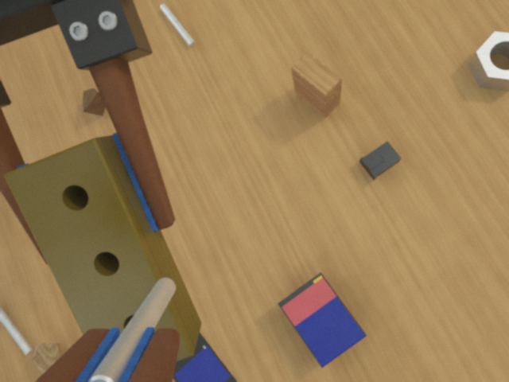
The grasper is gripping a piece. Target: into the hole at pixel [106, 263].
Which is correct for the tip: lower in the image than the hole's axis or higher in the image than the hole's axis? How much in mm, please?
Lower, 6.0 mm

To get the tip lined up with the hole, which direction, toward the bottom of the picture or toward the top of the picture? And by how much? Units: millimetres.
Up, 6.0 mm

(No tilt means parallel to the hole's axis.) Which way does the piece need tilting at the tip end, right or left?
Left

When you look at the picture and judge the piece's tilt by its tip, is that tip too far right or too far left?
The tip is too far right.

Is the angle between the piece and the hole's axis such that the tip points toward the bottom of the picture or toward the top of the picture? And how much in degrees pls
0°

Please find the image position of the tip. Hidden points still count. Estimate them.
(166, 286)

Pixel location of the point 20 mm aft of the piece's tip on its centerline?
(144, 321)

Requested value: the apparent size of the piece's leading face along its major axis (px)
17 px

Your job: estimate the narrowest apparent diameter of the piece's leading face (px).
15 px

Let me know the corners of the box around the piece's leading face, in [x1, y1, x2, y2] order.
[157, 278, 174, 294]

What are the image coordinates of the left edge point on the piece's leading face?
(157, 286)

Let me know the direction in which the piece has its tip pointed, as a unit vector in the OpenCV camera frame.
[0.04, -0.18, 0.98]

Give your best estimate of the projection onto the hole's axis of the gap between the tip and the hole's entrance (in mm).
1.5 mm

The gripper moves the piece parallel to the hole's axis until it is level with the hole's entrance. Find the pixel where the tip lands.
(167, 284)

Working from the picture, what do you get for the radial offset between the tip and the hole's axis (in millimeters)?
17.8 mm
